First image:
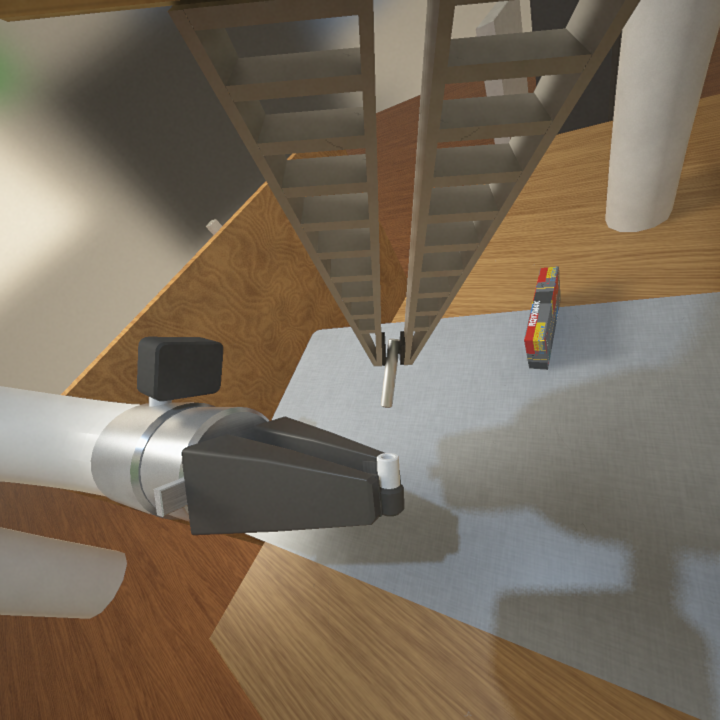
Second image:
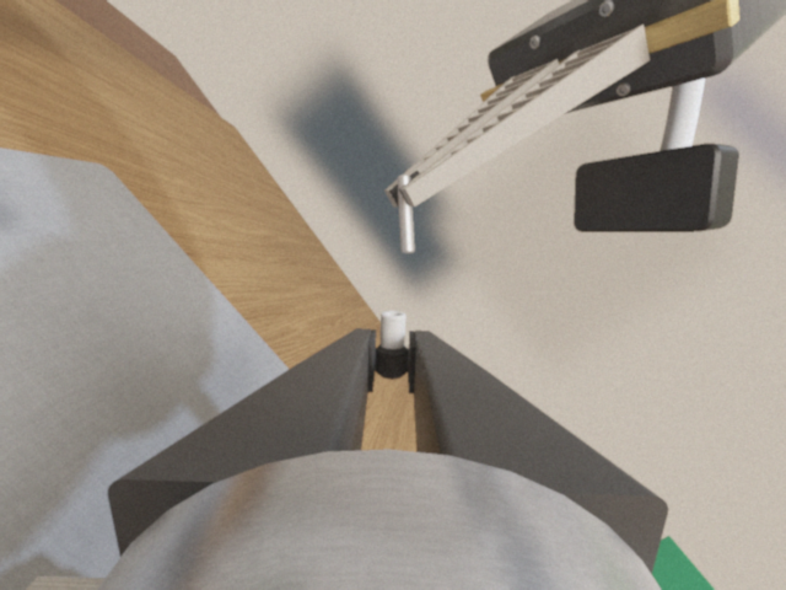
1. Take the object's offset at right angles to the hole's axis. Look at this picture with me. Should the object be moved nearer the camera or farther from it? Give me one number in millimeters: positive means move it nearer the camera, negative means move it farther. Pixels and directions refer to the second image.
+3 mm
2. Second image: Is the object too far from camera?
Yes
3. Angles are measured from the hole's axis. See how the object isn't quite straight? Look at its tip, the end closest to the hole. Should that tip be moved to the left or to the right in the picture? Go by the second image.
Left
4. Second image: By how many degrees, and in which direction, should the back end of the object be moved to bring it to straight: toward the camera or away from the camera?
8°, toward the camera
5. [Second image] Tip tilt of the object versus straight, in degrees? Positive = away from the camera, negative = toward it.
-8°
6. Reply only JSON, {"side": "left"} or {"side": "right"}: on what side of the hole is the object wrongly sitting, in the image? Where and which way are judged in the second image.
{"side": "right"}
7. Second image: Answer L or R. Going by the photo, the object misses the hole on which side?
R
